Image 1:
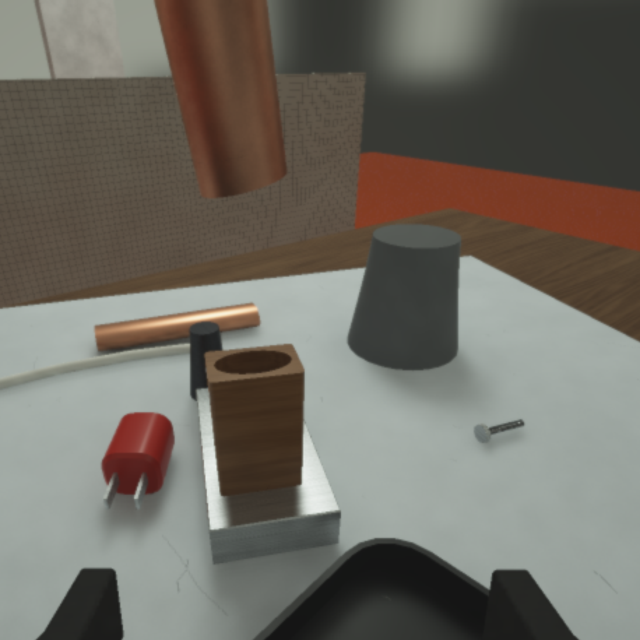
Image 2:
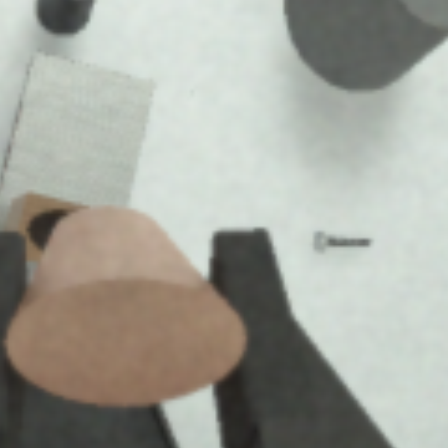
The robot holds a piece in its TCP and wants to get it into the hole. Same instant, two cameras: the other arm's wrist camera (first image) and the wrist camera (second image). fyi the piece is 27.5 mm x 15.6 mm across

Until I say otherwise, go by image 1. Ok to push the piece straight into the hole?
Not yet. Tilt the piece's tail end 8° to the right and 9° away from the viewer, pivoting on its tip. Turn it 14° clockwise, as seen from its tail end. Then guide it straight in.
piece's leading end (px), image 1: [244, 182]
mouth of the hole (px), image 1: [253, 361]
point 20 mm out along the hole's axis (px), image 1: [250, 310]
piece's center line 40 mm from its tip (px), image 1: [215, 16]
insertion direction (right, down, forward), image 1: [0.01, 0.85, 0.53]
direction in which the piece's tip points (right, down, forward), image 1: [0.14, 0.74, 0.66]
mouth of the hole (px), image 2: [70, 236]
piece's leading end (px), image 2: [107, 236]
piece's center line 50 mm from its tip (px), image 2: [112, 264]
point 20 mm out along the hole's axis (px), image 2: [80, 236]
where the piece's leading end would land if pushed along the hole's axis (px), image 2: [69, 235]
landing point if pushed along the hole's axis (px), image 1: [252, 361]

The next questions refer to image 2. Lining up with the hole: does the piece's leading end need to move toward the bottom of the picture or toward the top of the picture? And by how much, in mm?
down, 0.2 mm
